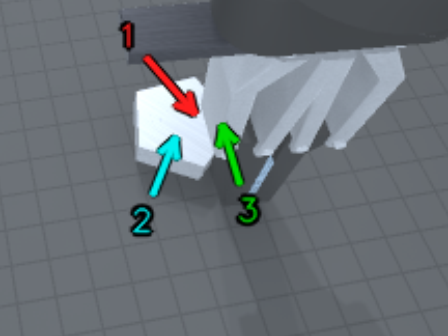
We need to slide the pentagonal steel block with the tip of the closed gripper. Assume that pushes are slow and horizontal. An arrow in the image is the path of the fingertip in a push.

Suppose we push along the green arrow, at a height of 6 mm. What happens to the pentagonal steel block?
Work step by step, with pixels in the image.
The push goes from (239, 182) to (222, 126).
In the image, it goes mostly up.
The center of mass is at (179, 126).
The push's line passes right of the center of mass.
Pushing up, right of the center of mass, turns it counterclockwise.
Answer: It slides, and turns counterclockwise by about 30° (seen from above).
